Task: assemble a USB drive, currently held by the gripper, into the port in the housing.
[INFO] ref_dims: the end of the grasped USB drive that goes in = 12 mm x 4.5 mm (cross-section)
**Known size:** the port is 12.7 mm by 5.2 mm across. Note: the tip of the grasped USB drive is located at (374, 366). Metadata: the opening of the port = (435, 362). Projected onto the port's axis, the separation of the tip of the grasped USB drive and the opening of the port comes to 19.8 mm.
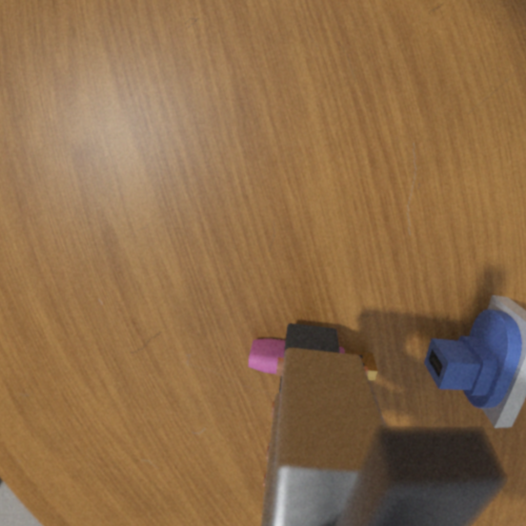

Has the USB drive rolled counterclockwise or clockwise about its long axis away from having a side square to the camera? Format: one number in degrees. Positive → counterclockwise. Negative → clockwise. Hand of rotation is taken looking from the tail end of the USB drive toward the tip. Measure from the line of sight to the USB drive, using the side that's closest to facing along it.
-36

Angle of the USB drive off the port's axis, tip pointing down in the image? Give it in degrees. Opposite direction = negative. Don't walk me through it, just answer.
0

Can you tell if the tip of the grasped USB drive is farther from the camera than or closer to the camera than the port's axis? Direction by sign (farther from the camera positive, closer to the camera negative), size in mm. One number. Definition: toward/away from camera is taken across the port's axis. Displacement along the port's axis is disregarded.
11.8

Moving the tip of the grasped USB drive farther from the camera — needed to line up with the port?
No

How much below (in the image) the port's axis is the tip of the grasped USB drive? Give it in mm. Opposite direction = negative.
3.1

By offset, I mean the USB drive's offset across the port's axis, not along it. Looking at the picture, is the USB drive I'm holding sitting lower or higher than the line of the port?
lower

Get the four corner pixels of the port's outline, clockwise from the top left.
(431, 348), (443, 365), (438, 378), (428, 360)

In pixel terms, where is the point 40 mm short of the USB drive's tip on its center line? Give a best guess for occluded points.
(268, 355)

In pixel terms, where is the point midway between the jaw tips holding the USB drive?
(307, 353)

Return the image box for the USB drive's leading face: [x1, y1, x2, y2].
[370, 352, 378, 380]

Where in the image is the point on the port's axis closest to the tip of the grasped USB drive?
(384, 358)

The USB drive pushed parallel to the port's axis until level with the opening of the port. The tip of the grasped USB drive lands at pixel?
(422, 370)
